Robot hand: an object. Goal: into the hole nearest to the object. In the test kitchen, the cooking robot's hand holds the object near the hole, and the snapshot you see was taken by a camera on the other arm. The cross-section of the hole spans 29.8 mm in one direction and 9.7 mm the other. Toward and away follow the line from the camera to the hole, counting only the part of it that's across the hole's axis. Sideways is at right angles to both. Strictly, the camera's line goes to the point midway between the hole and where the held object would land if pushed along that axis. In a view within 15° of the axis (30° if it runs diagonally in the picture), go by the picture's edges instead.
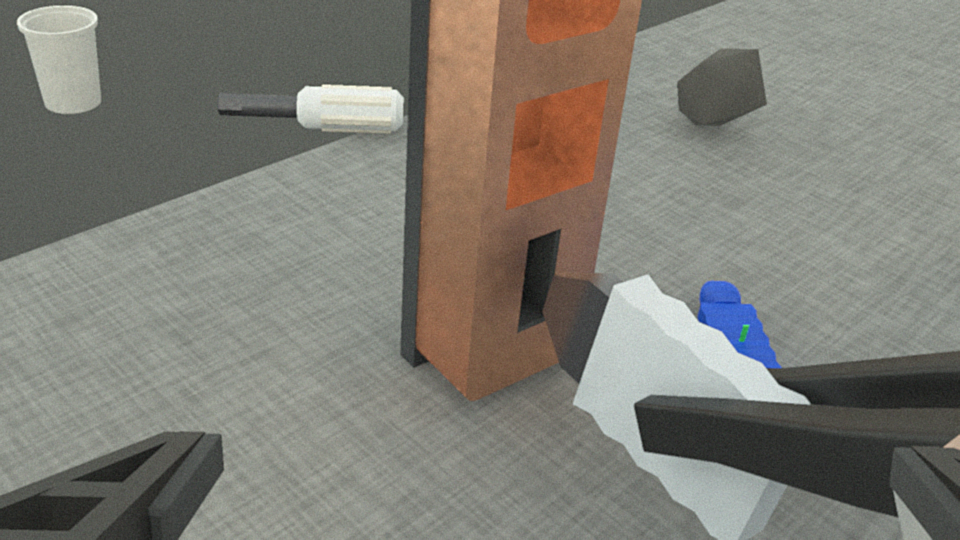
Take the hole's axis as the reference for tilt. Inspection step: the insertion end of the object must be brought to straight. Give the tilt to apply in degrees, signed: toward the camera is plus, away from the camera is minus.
-3°

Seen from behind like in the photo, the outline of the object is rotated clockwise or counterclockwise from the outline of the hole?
clockwise

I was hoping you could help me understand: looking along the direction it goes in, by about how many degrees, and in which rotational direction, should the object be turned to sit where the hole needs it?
7° counterclockwise

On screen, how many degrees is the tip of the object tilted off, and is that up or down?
2°, up

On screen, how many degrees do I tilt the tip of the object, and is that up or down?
2°, down
